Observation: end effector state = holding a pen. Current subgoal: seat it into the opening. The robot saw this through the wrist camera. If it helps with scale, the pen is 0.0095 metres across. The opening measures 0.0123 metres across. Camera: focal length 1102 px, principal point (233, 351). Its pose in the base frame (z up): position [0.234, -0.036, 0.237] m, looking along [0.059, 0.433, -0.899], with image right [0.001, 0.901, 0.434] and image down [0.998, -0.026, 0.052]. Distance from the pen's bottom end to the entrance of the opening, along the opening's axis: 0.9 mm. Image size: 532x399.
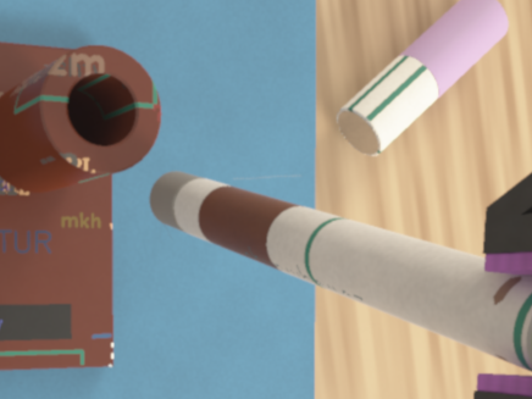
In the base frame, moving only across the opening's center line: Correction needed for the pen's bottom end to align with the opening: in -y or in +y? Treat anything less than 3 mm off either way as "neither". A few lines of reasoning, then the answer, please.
Move down in the image ≈ -17.7 mm, along [0.95, 0.32, 0.00]
Move away from the camera ≈ -7.1 mm, along [-0.32, 0.95, 0.00]
y: -17.7 × 0.32 + -7.1 × 0.95 = -12.4 mm
Final answer: -y
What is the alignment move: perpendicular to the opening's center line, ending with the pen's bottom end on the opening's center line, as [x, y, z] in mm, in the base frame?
[-14.5, -12.3, 0.0]
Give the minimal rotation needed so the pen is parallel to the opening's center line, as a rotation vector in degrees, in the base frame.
[0, -12, 0]
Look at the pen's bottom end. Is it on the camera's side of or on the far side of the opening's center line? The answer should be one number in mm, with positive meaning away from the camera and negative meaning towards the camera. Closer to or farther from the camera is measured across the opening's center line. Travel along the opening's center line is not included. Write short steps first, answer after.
Leading end at (172, 197), opening at (102, 109)
Gap along the axis ≈ 0.9 mm
Pushed straight in, it lands at (170, 198)
Its miss has a component of 38.5 px away from the camera
Scale that way ≈ 5.4 px/mm
Offset = 38.5 / 5.4 = 7.1 mm
Final answer: 7.1
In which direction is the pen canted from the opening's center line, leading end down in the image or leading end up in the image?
Up
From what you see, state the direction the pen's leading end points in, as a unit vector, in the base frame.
[-0.20, -0.01, -0.98]
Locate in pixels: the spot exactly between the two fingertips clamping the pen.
(517, 325)
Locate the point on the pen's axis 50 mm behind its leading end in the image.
(315, 246)
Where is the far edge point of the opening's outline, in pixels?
(135, 100)
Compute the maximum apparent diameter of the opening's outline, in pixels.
74 px
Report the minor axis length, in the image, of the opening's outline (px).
67 px
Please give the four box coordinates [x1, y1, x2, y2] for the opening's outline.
[68, 72, 136, 145]
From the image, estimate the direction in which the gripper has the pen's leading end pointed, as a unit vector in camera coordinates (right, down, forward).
[-0.43, -0.25, 0.87]
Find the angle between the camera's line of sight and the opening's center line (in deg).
21°
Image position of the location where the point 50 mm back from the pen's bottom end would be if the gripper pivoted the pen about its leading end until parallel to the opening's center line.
(317, 170)
